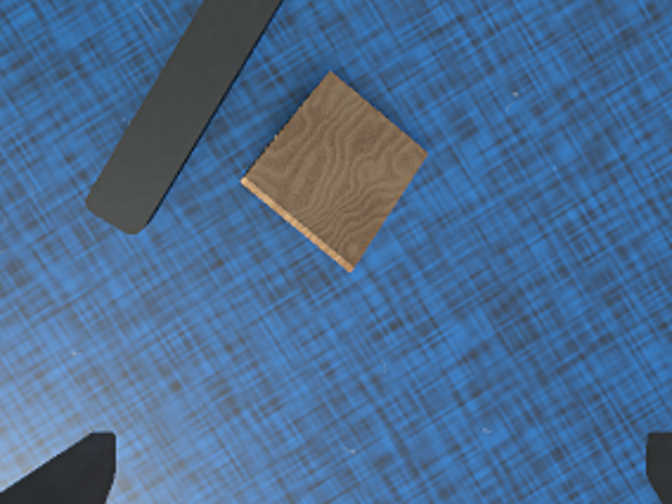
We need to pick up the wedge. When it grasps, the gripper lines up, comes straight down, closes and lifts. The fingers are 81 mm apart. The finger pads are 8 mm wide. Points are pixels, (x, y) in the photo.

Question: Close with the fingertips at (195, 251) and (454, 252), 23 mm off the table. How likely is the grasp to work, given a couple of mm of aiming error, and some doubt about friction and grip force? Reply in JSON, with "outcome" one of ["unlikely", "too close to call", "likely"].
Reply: {"outcome": "unlikely"}
